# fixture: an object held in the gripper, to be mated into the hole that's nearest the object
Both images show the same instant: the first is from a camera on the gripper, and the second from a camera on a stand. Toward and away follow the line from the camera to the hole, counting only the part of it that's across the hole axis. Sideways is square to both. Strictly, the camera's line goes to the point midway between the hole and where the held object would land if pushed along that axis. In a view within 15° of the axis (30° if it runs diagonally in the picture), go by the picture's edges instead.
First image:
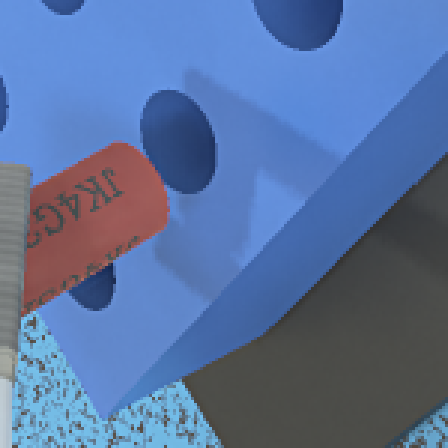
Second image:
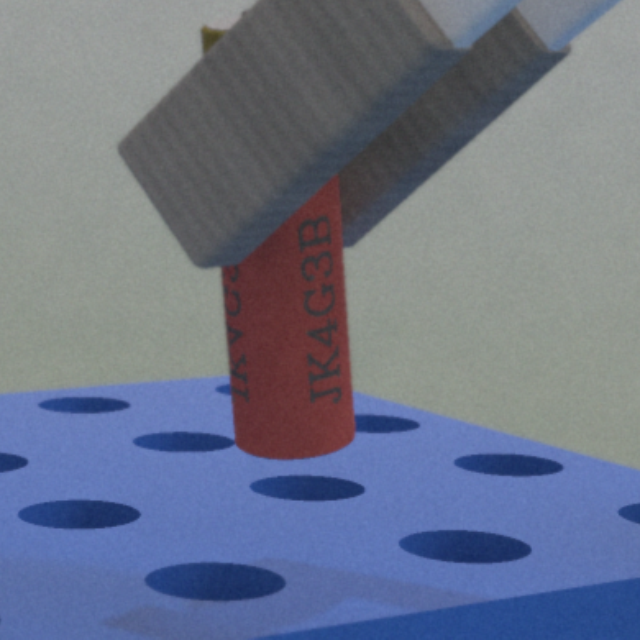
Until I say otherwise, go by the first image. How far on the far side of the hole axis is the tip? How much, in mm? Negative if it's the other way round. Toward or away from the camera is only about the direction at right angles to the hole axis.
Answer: -8.7
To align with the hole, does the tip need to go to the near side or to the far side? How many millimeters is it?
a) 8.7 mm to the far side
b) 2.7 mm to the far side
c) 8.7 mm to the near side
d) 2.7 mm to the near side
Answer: a
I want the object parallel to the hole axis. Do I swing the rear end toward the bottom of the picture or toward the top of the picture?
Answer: up
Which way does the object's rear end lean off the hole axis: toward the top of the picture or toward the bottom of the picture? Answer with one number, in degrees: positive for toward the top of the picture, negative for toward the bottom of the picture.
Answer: -8
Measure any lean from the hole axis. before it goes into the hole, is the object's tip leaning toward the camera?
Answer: yes
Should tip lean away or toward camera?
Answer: away
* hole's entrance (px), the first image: [177, 141]
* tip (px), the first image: [137, 186]
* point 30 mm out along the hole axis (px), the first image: [31, 194]
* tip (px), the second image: [295, 440]
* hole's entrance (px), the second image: [215, 580]
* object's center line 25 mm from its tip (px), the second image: [279, 236]
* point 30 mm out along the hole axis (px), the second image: [218, 335]
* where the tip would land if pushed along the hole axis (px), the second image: [292, 588]
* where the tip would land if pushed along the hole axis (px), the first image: [222, 153]
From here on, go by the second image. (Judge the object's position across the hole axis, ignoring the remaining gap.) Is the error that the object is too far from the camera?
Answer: No
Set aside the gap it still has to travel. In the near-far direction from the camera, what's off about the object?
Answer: It's too near the camera.
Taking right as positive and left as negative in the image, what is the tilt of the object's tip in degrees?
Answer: 5°
